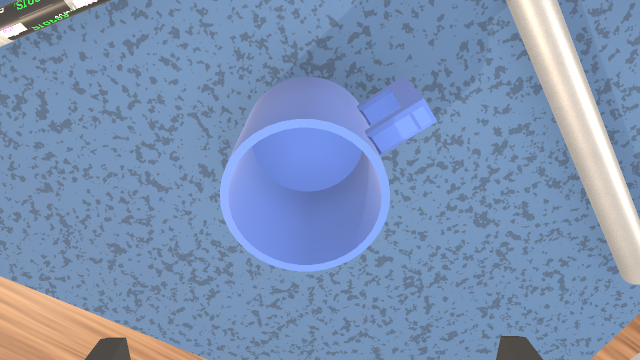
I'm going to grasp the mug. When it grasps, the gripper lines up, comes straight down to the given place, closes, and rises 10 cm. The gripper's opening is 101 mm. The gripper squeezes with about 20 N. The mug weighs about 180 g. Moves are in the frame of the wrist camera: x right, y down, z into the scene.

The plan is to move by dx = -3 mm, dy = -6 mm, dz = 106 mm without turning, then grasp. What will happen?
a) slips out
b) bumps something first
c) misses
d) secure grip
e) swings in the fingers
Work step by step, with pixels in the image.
Open fingertips: (210, 261) and (411, 260)
Their height above the table: 58 mm
Way in: clear.
Between the pads: nothing. They close 4 mm to the side of it.
Answer: c
